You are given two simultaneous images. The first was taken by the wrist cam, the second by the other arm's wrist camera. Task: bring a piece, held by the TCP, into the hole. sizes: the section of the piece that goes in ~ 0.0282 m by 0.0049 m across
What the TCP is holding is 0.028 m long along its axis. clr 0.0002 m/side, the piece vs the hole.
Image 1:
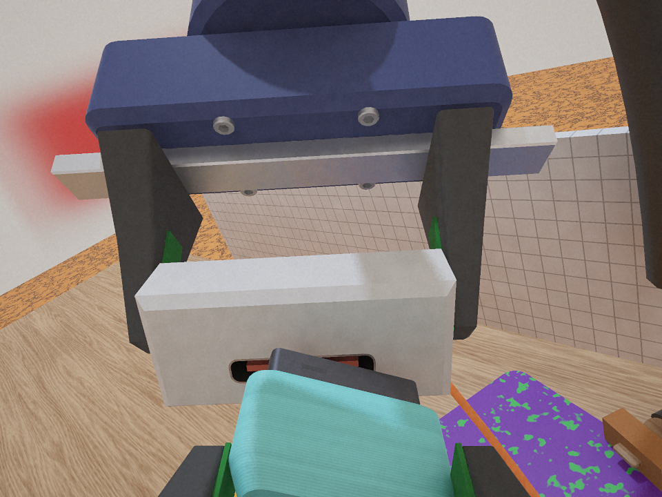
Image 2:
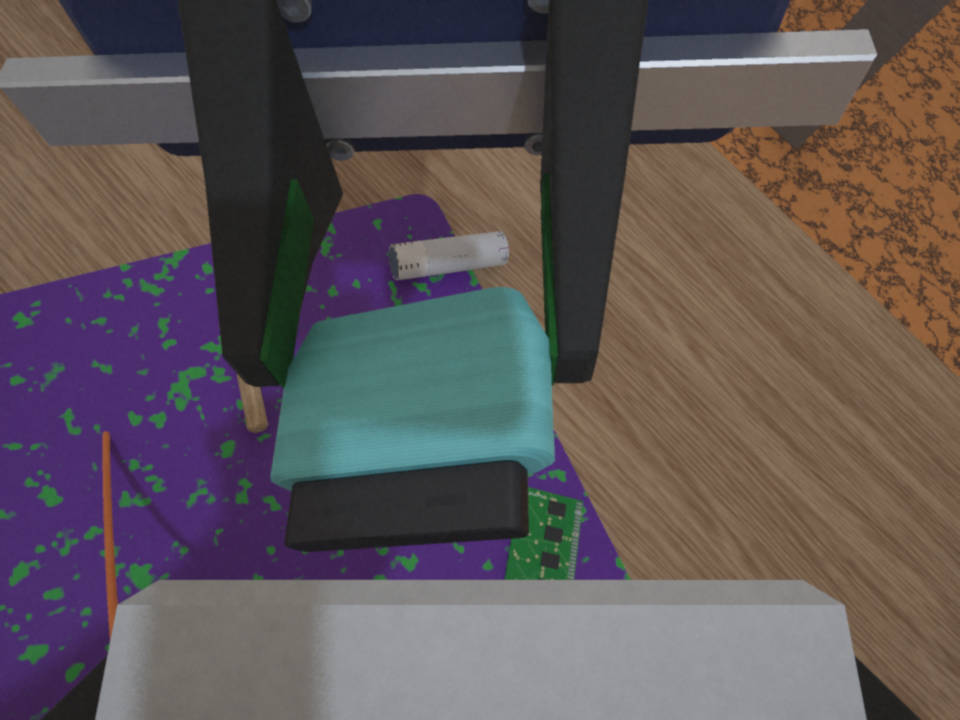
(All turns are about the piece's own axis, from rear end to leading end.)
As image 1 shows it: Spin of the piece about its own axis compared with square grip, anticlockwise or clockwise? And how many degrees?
18.2 deg clockwise
